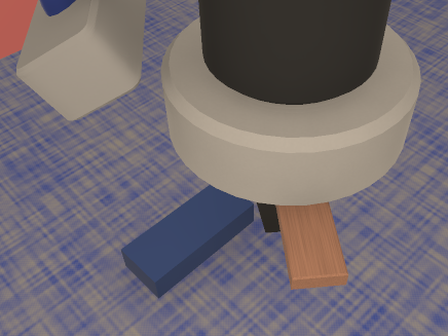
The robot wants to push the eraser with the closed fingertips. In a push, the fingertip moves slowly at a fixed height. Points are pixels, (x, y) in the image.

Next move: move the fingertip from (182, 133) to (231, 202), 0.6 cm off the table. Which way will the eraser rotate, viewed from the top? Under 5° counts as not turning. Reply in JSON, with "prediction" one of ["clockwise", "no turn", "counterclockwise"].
{"prediction": "clockwise"}
